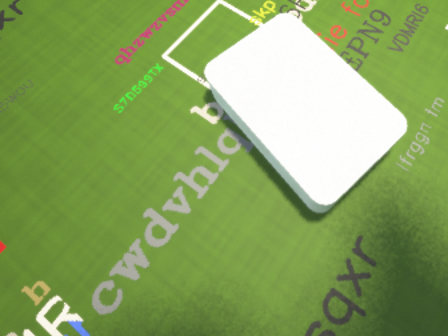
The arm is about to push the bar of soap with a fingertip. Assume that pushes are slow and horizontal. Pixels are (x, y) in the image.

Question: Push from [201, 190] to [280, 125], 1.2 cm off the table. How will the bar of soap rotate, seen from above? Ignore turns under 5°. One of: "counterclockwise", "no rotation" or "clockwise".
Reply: no rotation
